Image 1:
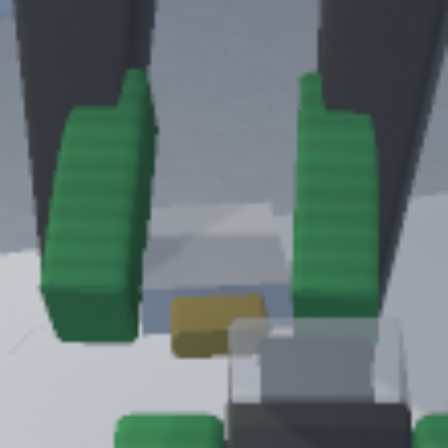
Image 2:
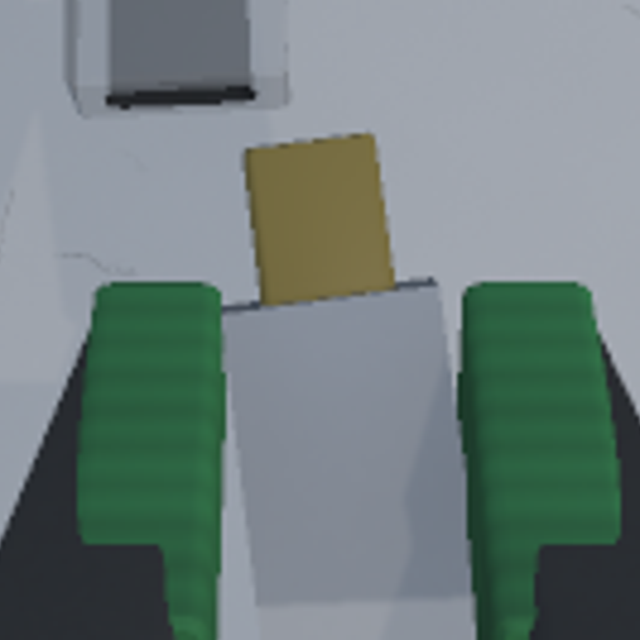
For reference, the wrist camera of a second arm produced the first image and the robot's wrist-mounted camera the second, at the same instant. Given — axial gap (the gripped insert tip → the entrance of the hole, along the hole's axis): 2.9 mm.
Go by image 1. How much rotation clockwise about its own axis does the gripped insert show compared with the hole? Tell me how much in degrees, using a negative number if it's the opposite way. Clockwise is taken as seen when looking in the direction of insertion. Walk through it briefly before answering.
Across its leading end, its midline runs from (174, 346) to (269, 341)
Matched to the hole, that would run from (174, 345) to (269, 341)
So it's rolled about 1° clockwise
Final answer: +1
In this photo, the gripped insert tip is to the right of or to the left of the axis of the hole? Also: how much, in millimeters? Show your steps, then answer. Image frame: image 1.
Leading end at (221, 343), hole at (315, 353)
Gap along the axis ≈ 2.9 mm
Pushed straight in, it lands at (220, 365)
Its miss has a component of 95.2 px left
Scale that way ≈ 12.09 px/mm
Offset = 95.2 / 12.09 = 7.9 mm
Final answer: left, 7.9 mm
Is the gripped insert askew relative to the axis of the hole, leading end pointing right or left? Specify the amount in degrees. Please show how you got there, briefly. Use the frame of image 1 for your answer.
Leading end at (221, 343)
30 mm back along its center line: (210, 248)
If it were straight, that would be at (232, 162)
The difference has a component of 21.4 px left
At about 9.83 px/mm, that's 21.4 / 9.83 = 2.2 mm
Its rear end leans asin(2.2 / 30) = 4° that way, so its leading end points right
Final answer: right, 4°
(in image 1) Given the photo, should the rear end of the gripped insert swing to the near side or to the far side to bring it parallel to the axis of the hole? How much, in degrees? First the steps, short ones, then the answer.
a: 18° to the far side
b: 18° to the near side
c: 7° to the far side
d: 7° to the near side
Leading end at (221, 343)
30 mm back along its center line: (210, 248)
If it were straight, that would be at (232, 162)
The difference has a component of 78.2 px to the far side
At about 8.44 px/mm, that's 78.2 / 8.44 = 9.3 mm
Its rear end leans asin(9.3 / 30) = 18° that way, so its leading end points to the near side
Final answer: b
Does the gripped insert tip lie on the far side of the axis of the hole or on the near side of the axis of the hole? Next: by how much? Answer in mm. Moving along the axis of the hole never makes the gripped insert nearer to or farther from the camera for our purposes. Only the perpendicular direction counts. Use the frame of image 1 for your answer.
far side, 1.3 mm
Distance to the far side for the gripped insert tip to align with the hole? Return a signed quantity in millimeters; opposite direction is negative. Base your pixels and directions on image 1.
-1.3
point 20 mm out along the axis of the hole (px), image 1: (312, 222)
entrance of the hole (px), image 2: (180, 97)
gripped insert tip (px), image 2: (307, 141)
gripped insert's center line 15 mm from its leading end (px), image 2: (340, 383)
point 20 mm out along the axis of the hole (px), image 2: (189, 426)
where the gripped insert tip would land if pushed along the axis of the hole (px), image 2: (305, 96)
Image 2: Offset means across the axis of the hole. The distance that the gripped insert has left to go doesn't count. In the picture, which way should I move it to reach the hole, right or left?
left
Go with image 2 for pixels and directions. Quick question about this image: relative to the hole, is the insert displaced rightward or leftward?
It's displaced rightward.
